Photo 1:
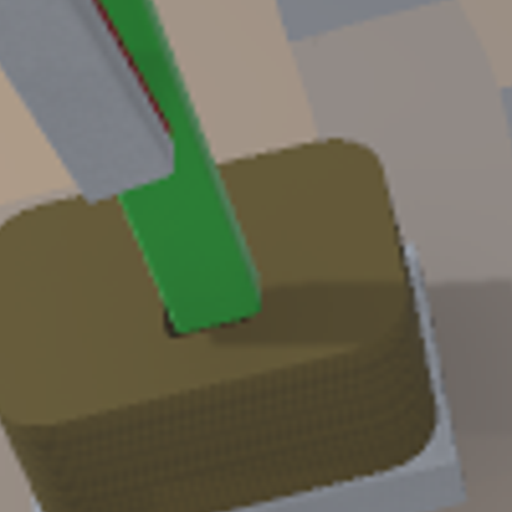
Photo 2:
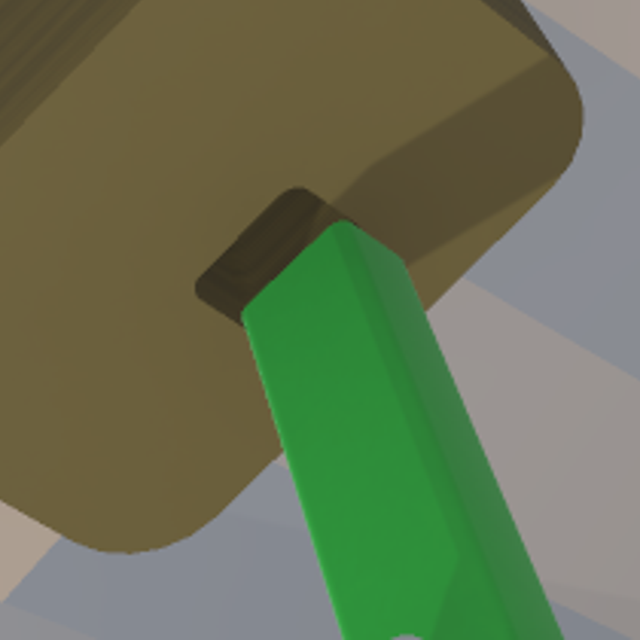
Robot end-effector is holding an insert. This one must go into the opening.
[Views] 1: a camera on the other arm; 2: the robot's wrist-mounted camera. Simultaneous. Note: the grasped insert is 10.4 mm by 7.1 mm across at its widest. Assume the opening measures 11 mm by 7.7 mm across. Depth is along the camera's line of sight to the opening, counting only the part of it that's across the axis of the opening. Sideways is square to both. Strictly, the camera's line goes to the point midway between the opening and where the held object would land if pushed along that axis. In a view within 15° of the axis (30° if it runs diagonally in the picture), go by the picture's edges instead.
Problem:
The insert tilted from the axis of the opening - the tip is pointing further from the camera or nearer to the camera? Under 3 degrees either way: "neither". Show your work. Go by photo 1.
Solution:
If it were straight, the insert would be seen about 39° from end-on
It's seen about 39° from end-on
Its back end leans 39 - 39 = 0°
Final answer: neither
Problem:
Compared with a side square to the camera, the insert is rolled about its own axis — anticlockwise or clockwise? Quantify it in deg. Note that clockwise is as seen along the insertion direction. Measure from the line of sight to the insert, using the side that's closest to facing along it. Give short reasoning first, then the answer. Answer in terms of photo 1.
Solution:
Across its tip, its midline runs from x=173, y=311 to x=259, y=289
Square to the camera, that would run from x=175, y=318 to x=258, y=282
So it's rolled about 11° clockwise
Final answer: Clockwise, 11 degrees
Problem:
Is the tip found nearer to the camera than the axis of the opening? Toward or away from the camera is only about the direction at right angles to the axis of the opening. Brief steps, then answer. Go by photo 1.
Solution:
Photo 1: tip at x=216, y=300, opening at x=209, y=304
Photo 2: tip at x=323, y=290, opening at x=279, y=262
Let g be the gap along the axis, d the offset away from photo 1's camera, and s the offset to the right in photo 1
s ≈ 0.9 mm
In photo 1 it looks 0.1 mm out along the axis: 0.63 g + 0.77 d = 0.1
In photo 2 it looks 2.8 mm out along the axis: 0.64 g - 0.6 d - 0.47 s = 2.8
Solving: g = 2.9 mm, d = -2.3 mm
Final answer: Yes
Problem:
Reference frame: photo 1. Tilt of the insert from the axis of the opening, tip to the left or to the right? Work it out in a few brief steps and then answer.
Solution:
Tip at x=216, y=300
20 mm back along its center line: x=175, y=199
If it were straight, that would be at x=180, y=196
The difference has a component of 6.1 px to the left
At about 9.15 px/mm, that's 6.1 / 9.15 = 0.7 mm
Its back end leans asin(0.7 / 20) = 2° that way, so its tip points to the right
Final answer: Right
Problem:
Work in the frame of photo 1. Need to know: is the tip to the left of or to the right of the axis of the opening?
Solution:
Right
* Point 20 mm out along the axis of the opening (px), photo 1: x=173, y=200
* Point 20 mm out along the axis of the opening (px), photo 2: x=357, y=466
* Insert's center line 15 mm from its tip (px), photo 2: x=382, y=450
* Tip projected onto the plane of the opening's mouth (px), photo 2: x=312, y=263
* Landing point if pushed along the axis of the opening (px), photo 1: x=221, y=314
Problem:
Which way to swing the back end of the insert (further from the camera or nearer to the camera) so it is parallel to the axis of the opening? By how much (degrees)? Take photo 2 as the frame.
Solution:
Nearer, 2 degrees
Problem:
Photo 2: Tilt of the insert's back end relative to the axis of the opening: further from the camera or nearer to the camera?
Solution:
Further
